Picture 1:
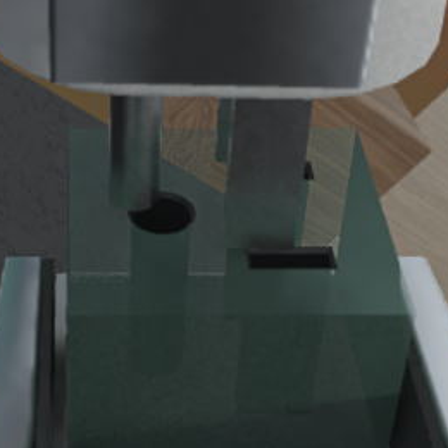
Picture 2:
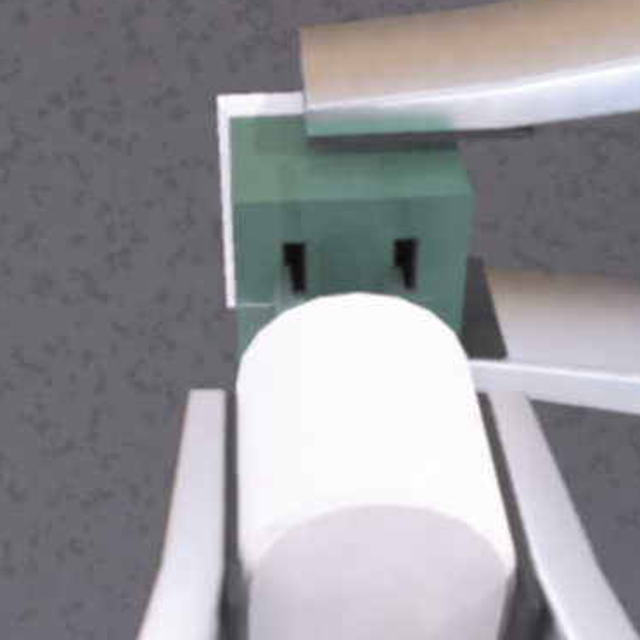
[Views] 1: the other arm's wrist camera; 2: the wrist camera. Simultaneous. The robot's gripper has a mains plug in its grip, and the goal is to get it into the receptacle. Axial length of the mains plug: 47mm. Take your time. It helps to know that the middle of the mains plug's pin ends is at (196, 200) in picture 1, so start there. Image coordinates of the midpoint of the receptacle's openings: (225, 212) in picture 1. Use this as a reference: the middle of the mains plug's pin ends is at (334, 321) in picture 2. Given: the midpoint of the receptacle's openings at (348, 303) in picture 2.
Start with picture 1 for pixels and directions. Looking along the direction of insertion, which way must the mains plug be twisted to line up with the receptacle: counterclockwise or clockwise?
counterclockwise

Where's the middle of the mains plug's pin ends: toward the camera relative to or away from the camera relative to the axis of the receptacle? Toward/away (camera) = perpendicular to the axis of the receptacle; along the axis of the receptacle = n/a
away

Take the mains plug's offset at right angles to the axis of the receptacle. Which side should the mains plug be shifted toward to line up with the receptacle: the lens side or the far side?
the lens side

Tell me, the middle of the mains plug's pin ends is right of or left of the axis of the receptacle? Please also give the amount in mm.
left, 2.7 mm

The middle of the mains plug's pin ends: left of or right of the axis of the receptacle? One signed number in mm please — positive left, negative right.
2.7

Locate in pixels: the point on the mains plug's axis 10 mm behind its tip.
(202, 111)

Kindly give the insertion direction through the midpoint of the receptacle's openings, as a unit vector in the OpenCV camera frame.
[0.00, 0.82, 0.57]

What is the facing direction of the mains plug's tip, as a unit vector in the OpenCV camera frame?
[0.00, 0.82, 0.57]

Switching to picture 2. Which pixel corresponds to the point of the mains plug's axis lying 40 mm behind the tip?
(364, 586)

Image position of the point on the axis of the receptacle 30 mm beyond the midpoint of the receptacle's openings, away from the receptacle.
(372, 487)

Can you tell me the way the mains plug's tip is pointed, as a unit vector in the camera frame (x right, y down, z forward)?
[0.02, -0.59, 0.81]

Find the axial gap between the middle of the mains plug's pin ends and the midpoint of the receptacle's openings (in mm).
0.2 mm

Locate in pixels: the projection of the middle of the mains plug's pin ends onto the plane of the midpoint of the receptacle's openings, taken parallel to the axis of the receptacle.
(334, 320)

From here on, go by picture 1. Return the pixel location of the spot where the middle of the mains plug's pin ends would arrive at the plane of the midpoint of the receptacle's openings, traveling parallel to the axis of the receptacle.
(196, 201)
